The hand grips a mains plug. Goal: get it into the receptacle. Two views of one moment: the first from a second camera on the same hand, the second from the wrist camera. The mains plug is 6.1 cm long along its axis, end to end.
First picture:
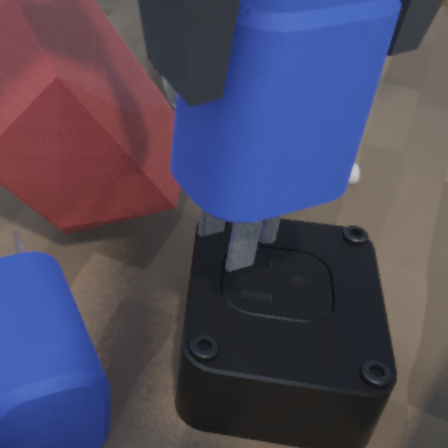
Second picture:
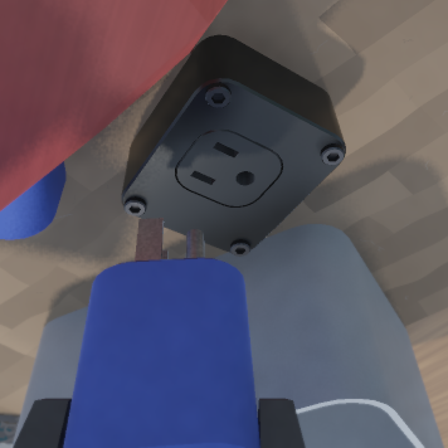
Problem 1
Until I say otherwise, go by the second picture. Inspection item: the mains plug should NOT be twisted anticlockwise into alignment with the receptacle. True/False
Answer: True
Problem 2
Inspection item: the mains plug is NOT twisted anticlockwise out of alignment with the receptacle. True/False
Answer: False
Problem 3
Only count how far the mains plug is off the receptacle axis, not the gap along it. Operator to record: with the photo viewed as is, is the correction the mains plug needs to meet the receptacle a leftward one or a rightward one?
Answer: Rightward
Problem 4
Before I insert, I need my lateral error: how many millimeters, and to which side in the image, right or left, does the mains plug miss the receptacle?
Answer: 15.5 mm, left
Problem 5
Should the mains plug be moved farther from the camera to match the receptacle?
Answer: No
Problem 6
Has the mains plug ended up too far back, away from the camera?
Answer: Yes
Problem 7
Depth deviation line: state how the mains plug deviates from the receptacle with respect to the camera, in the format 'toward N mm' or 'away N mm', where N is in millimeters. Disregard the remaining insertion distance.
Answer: away 4.1 mm
